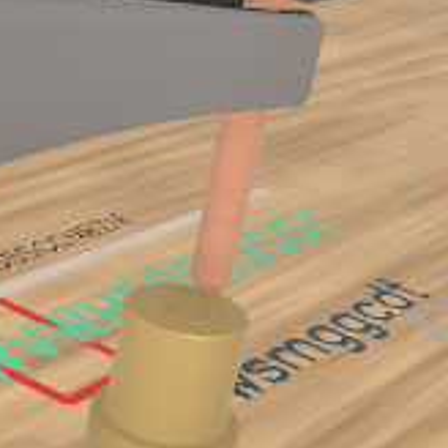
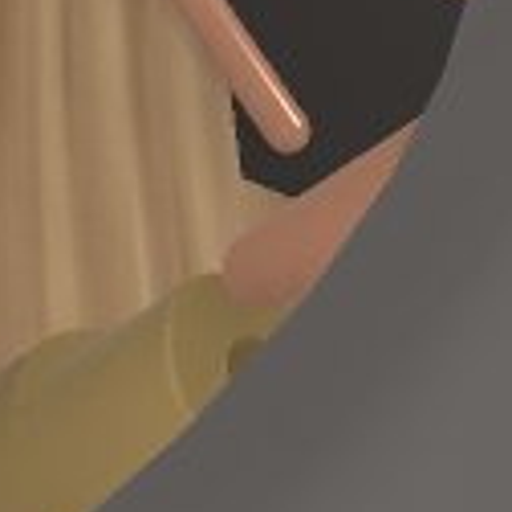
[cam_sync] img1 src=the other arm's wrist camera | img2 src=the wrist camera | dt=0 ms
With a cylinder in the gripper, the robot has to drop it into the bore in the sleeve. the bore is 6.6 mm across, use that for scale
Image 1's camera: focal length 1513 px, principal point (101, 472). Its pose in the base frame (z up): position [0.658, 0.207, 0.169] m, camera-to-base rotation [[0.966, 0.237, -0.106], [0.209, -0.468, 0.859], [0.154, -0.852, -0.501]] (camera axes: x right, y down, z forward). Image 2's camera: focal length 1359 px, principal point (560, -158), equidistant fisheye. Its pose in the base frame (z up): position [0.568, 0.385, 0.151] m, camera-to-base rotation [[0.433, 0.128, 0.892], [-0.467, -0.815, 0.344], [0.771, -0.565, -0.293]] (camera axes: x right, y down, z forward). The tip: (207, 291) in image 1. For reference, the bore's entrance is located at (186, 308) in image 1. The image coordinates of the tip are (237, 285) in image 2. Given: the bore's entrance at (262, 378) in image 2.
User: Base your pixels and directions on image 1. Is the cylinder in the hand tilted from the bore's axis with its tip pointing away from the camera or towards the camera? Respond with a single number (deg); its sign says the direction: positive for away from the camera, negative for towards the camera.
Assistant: 0
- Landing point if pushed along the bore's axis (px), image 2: (236, 286)

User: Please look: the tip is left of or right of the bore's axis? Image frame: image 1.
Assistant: Right
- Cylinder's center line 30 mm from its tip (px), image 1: (251, 79)
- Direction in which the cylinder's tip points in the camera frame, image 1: [-0.15, 0.85, 0.50]
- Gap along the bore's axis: 0.1 mm
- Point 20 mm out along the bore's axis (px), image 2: (472, 258)

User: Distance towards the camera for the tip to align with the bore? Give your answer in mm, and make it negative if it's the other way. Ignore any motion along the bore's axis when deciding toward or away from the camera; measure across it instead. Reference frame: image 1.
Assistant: 6.9
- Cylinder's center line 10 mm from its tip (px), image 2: (332, 225)
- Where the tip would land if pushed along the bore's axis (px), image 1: (207, 292)
